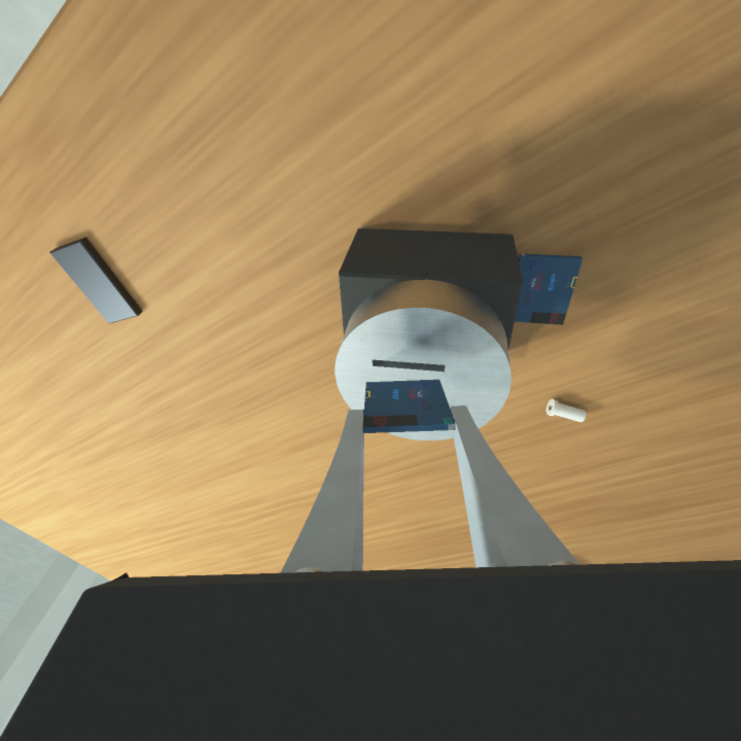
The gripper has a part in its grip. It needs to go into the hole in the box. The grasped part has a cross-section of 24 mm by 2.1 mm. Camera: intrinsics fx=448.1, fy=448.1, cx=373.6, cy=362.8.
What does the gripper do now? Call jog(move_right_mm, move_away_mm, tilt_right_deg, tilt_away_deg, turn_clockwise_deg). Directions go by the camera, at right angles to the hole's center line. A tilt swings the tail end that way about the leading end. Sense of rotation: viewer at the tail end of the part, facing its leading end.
jog(0.9, -0.3, -6, 21, 3)

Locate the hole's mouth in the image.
(408, 365)

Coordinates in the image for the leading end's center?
(402, 383)

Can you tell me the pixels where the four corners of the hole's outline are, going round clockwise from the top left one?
(372, 359), (445, 365), (444, 371), (372, 366)

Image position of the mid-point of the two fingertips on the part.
(407, 413)

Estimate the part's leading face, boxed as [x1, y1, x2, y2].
[366, 379, 439, 387]

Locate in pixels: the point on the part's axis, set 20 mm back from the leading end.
(406, 409)

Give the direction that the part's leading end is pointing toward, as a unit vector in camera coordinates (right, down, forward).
[0.01, -0.32, 0.95]

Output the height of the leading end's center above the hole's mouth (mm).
9.0 mm

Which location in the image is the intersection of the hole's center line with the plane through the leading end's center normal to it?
(405, 383)

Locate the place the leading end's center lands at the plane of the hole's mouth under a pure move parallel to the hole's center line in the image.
(405, 365)
